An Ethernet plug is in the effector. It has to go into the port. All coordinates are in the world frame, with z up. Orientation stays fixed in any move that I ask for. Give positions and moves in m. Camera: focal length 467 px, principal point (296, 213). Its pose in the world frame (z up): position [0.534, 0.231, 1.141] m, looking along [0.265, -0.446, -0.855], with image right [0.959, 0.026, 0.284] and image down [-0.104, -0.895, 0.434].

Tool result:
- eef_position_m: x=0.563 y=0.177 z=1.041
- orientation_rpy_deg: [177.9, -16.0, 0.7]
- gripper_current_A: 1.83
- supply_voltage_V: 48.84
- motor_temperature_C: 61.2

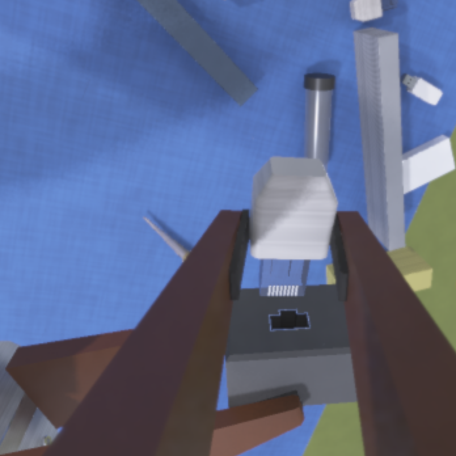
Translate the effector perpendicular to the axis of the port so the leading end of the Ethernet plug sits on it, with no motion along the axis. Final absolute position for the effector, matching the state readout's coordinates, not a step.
x=0.569 y=0.177 z=1.028
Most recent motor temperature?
61.2 C
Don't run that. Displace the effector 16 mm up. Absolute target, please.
x=0.563 y=0.177 z=1.057
